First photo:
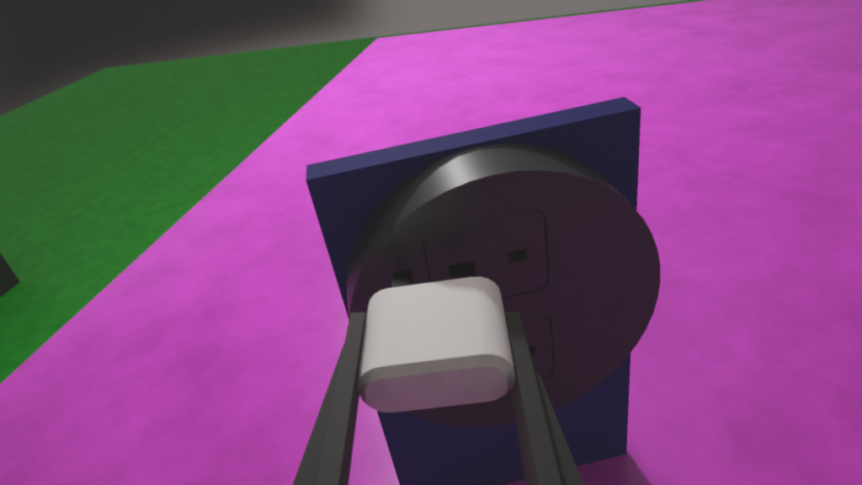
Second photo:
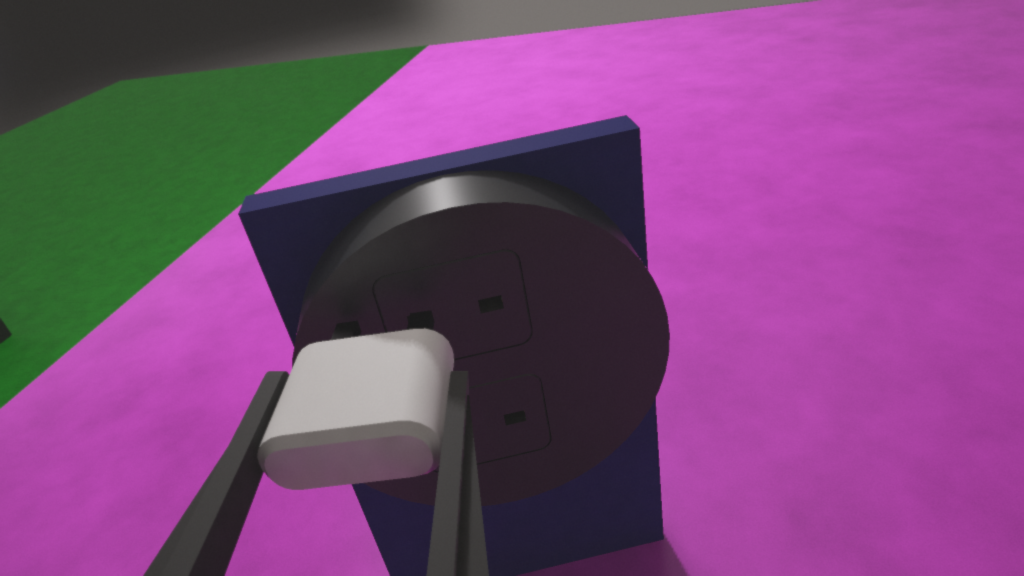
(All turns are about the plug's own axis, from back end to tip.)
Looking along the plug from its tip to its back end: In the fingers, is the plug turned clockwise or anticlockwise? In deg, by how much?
clockwise, 10 deg
